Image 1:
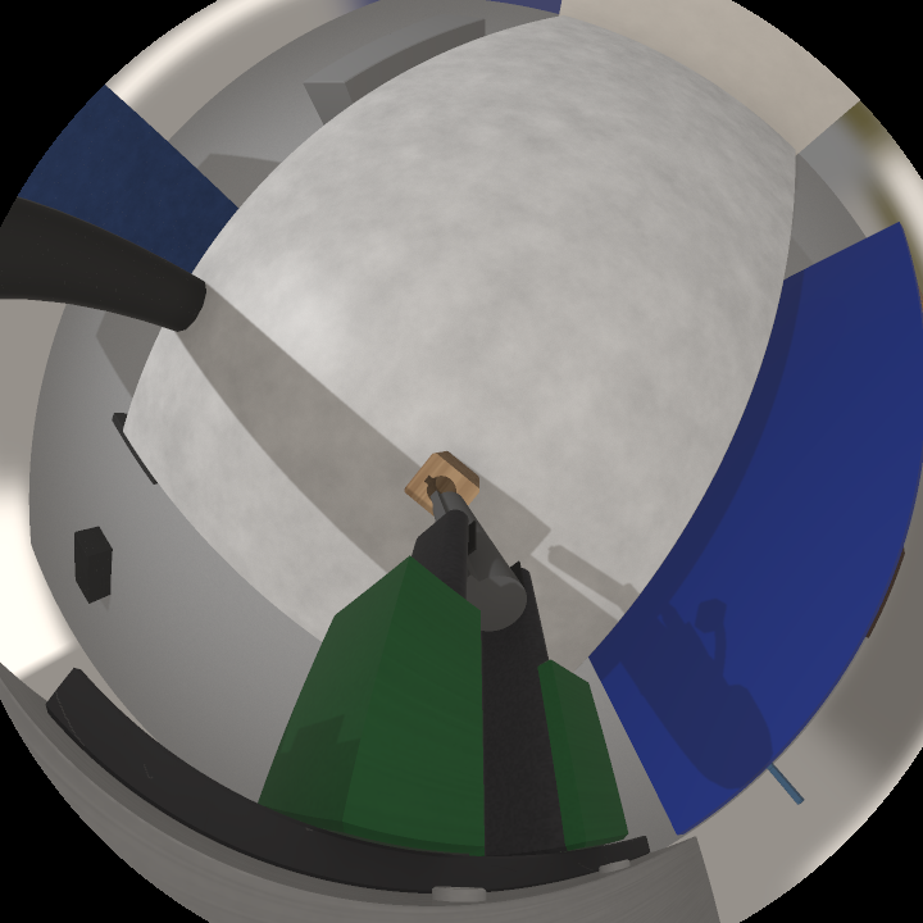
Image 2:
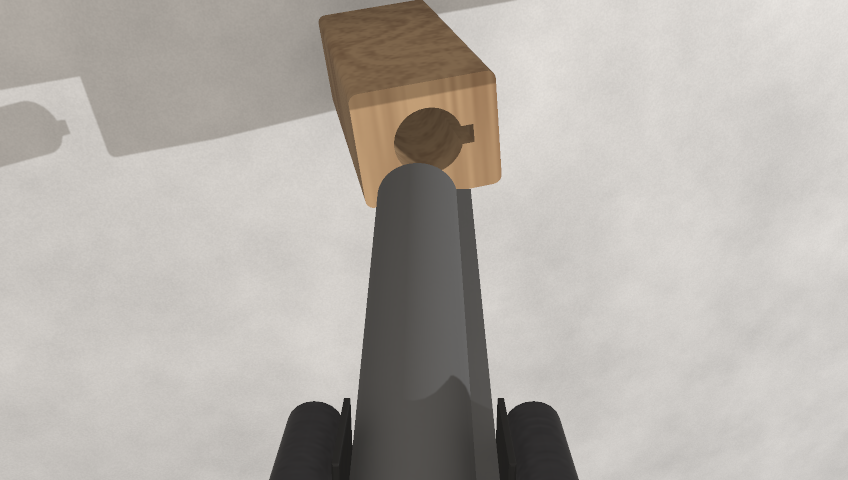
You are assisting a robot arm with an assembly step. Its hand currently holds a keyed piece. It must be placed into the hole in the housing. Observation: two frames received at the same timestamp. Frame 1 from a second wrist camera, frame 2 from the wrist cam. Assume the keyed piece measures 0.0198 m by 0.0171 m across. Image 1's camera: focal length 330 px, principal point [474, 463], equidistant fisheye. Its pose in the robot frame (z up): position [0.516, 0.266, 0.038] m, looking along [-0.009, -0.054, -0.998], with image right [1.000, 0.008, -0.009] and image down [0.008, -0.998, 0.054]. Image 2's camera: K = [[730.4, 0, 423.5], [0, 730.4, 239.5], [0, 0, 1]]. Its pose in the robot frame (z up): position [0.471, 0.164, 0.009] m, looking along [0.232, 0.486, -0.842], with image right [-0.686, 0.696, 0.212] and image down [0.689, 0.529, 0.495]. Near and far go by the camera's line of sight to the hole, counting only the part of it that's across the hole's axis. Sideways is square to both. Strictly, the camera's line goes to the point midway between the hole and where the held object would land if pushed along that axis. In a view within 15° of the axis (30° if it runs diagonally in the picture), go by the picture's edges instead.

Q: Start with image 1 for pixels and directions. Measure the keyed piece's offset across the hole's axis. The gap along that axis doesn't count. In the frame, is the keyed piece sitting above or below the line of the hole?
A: Below

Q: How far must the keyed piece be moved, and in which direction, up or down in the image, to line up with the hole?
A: 5.2 mm up

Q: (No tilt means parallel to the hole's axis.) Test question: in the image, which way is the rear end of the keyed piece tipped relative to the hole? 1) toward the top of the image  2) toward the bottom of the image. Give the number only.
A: 2

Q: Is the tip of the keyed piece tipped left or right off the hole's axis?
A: Left

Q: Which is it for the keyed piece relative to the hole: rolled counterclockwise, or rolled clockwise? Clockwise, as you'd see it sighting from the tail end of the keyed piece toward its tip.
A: Clockwise

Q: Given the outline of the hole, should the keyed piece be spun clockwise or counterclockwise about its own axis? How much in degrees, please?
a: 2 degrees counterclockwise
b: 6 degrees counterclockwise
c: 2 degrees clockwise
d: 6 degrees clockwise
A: b

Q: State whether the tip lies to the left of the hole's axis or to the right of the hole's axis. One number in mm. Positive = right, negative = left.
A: 6.8

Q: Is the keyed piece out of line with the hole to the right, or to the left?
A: right

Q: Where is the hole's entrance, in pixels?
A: [441, 490]

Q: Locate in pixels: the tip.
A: [449, 507]

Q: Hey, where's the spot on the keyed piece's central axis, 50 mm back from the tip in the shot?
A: [466, 545]

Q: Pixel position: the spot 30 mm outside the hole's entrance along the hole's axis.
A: [434, 498]

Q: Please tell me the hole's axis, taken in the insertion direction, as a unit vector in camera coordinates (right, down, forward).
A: [0.01, -0.05, 1.00]

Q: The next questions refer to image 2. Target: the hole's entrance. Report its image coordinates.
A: [429, 141]

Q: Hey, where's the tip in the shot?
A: [417, 198]

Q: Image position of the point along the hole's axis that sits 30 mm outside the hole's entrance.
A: [460, 196]

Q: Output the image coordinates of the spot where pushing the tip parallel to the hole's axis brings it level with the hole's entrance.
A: [395, 149]

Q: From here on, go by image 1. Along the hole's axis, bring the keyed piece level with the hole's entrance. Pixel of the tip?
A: [453, 499]
